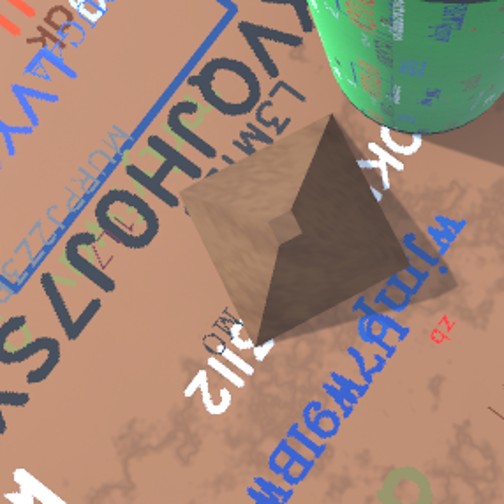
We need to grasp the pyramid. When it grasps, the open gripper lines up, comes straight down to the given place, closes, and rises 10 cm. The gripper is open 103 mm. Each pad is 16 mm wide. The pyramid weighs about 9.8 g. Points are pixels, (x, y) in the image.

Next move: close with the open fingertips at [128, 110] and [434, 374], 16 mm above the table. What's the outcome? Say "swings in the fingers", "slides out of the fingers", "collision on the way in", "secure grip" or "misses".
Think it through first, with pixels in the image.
Way in: clear.
The fingers overlap it by 3 mm from their tips.
They meet a corner or a slope.
That's too steep for friction to hold.
Answer: slides out of the fingers
